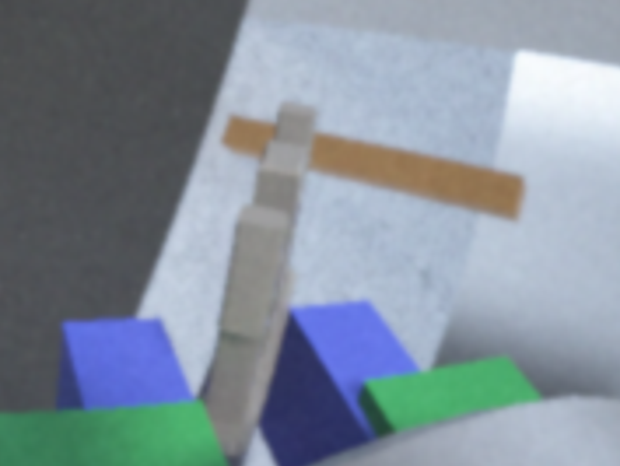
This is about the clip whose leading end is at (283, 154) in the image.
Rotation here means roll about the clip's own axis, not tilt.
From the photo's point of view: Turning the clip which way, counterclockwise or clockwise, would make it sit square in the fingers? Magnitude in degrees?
31.4° counterclockwise
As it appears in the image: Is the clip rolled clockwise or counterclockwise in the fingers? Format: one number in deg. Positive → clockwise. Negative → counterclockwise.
31.4
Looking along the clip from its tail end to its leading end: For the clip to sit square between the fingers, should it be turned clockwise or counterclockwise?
Clockwise
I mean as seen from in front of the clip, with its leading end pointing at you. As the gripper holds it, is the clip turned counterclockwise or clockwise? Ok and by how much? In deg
31.4° clockwise
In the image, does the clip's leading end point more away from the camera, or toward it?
Toward
